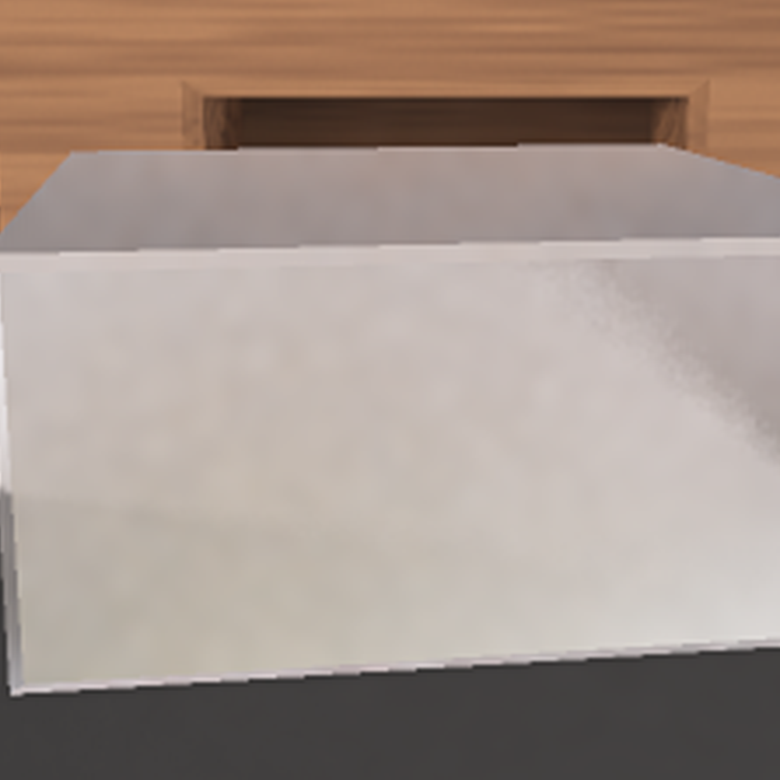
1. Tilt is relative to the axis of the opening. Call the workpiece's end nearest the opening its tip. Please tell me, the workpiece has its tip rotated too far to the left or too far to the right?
Too far to the left.
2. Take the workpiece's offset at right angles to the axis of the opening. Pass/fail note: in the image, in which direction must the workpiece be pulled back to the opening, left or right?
Right
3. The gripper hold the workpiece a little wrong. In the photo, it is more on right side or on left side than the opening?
Left side
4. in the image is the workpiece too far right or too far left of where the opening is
too far left
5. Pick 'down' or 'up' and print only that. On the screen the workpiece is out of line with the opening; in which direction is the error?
down
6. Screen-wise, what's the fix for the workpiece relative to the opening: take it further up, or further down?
Take it further up on the screen.
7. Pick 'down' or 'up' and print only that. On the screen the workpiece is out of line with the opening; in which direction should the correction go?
up
